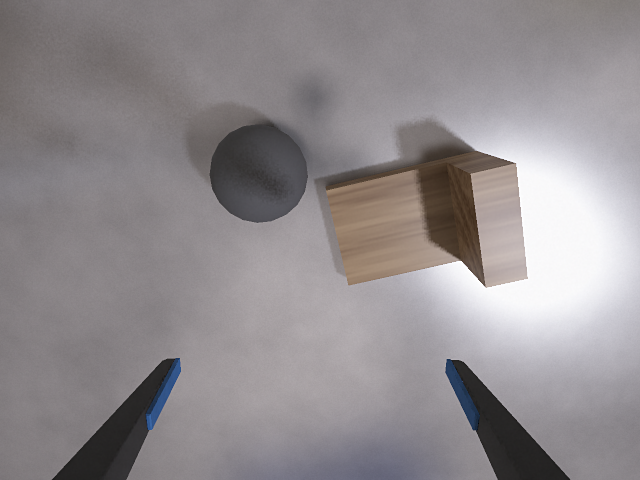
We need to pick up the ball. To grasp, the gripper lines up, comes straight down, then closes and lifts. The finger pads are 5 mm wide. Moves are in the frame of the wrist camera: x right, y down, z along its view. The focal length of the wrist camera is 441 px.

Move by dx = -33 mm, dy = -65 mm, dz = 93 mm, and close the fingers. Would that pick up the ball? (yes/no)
yes
